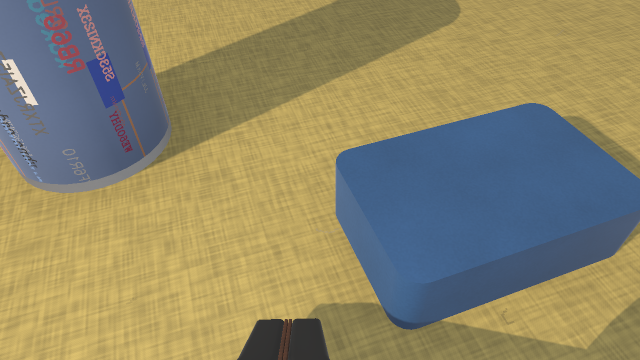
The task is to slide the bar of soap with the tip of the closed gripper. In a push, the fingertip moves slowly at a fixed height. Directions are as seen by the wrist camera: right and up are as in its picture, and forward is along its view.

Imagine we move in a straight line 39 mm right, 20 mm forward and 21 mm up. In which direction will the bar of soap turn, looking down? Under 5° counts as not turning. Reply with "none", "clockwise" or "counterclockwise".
none

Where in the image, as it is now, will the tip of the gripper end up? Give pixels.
(415, 253)

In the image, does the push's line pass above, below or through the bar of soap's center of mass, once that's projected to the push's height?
Through it
